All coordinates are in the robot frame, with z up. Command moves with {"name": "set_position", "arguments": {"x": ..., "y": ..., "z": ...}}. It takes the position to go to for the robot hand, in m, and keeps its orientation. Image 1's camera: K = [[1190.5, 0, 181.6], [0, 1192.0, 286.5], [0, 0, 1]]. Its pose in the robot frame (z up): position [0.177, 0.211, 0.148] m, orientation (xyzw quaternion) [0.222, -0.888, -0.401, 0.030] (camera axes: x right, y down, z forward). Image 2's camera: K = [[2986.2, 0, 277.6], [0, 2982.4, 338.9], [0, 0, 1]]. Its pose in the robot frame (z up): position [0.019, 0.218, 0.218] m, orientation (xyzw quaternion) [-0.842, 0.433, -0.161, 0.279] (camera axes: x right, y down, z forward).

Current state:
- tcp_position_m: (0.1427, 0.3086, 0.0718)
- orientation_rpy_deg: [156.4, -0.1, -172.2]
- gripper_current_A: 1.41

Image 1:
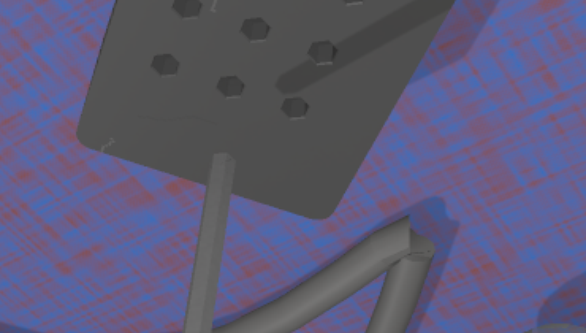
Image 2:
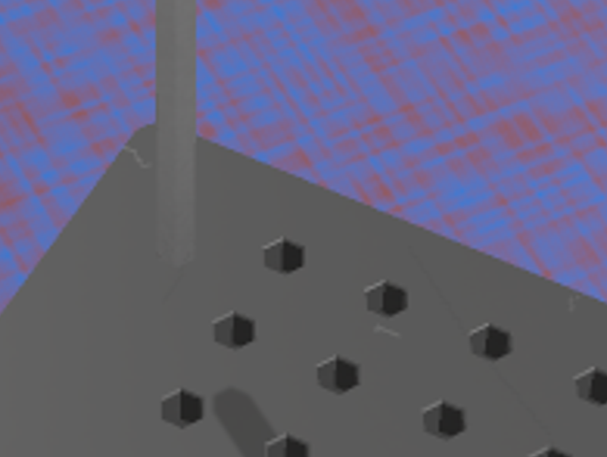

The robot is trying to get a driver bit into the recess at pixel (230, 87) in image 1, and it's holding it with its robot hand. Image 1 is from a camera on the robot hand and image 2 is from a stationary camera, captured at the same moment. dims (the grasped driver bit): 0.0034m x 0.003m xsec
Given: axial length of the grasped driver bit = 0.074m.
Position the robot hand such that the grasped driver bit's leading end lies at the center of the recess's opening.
{"name": "set_position", "arguments": {"x": 0.1448, "y": 0.3042, "z": 0.0627}}
